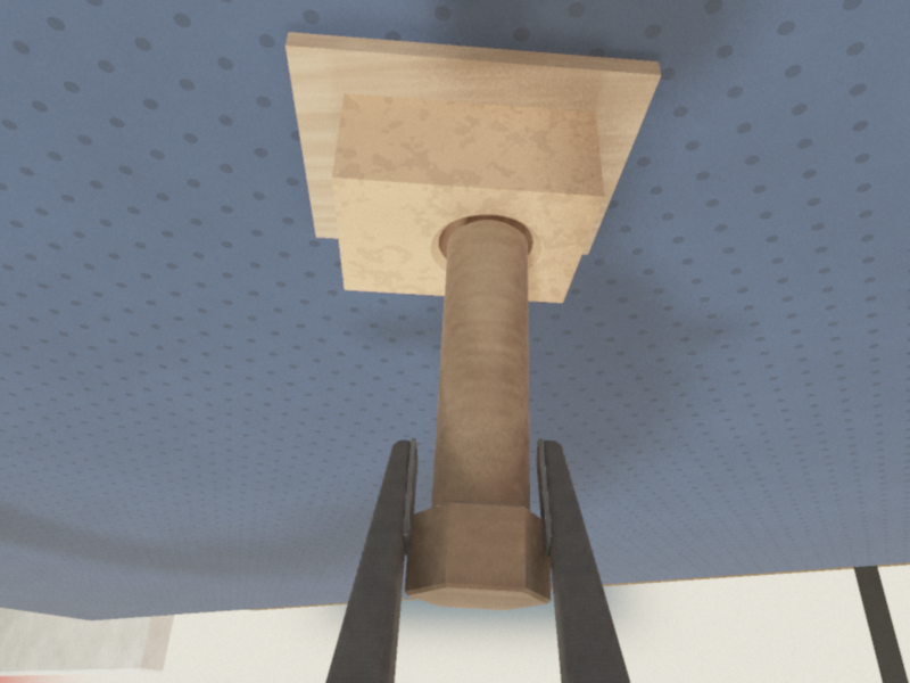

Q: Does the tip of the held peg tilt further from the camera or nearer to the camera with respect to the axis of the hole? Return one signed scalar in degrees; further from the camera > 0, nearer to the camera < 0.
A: 0
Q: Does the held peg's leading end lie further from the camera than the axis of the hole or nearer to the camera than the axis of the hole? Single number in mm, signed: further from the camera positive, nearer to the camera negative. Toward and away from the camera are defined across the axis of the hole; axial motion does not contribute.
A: -5.7
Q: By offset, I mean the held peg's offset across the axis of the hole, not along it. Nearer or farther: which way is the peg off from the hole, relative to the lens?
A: Nearer
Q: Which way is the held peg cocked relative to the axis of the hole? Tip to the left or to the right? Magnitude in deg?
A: right, 1°
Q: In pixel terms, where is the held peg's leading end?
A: (487, 239)
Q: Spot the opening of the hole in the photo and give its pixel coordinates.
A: (485, 250)
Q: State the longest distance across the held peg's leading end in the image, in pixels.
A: 61 px
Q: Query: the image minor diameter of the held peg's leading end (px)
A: 38 px
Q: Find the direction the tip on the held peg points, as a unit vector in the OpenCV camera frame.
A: [0.04, -0.87, 0.48]
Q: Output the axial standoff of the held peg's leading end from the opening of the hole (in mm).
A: 1.7 mm
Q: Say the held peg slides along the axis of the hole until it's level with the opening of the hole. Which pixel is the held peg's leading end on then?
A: (487, 231)
